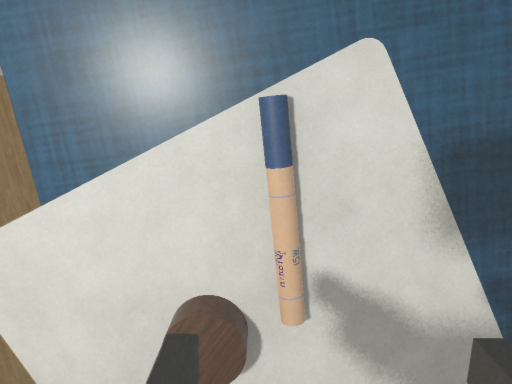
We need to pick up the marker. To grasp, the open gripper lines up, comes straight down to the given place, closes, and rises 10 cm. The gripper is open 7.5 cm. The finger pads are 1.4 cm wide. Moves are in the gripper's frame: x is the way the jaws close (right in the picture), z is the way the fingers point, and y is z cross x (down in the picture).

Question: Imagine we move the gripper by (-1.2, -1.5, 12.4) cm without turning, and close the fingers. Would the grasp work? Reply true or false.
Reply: true
